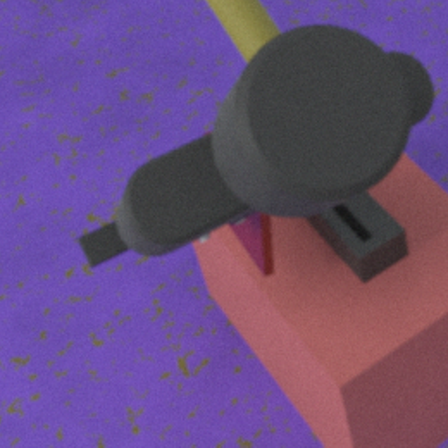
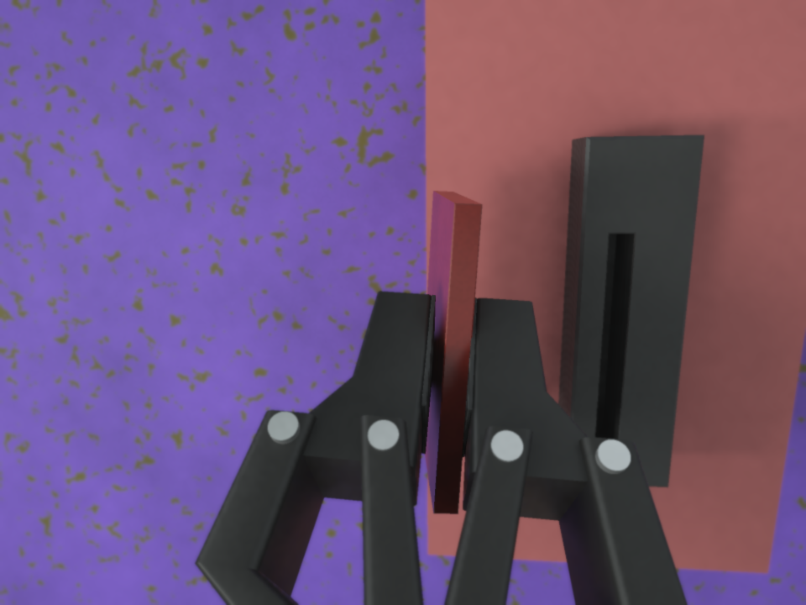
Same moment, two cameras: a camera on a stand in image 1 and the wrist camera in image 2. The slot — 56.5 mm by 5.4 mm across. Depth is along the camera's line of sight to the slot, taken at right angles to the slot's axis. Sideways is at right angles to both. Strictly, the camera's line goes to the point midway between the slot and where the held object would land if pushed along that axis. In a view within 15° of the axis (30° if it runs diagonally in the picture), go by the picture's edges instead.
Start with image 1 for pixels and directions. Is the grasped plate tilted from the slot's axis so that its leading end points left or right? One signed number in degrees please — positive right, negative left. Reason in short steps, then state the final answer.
Leading end at (241, 235)
10 mm back along its center line: (239, 218)
If it were straight, that would be at (236, 220)
The difference has a component of 3.2 px right
At about 2.41 px/mm, that's 3.2 / 2.41 = 1.3 mm
Its tail end leans asin(1.3 / 10) = 7° that way, so its leading end points left
Answer: -7
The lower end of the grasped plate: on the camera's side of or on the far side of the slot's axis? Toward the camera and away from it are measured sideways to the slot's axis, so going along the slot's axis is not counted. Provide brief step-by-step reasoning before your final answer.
Image 1: leading end at (241, 235), slot at (333, 202)
Image 2: leading end at (435, 311), slot at (613, 355)
Let g be the gap along the axis, d the offset away from image 1's camera, and s the offset to the right in image 1
s ≈ -42.0 mm
In image 1 it looks -5.1 mm out along the axis: 0.69 g + 0.73 d + 0.05 s = -5.1
In image 2 it looks -30.3 mm out along the axis: 0.39 g - 0.49 d + 0.78 s = -30.3
Solving: g = 0.5 mm, d = -4.6 mm
Answer: camera's side
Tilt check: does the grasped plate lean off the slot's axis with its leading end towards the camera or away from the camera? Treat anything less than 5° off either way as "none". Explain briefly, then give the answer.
If it were straight, the grasped plate would be seen about 43° from end-on
It's seen about 46° from end-on
Its tail end leans 46 - 43 = 3° away from the camera, so its leading end points towards the camera
Answer: none
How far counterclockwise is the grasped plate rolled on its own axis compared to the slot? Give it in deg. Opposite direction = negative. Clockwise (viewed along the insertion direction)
-4
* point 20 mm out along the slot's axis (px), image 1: (327, 171)
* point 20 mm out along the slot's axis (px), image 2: (637, 387)
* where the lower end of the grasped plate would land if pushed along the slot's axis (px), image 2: (435, 311)
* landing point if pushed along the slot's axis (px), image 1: (241, 236)
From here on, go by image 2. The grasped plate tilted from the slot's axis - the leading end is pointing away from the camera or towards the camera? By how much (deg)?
towards, 3°
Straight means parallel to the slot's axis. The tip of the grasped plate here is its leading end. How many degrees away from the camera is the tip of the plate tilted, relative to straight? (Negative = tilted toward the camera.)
-3°
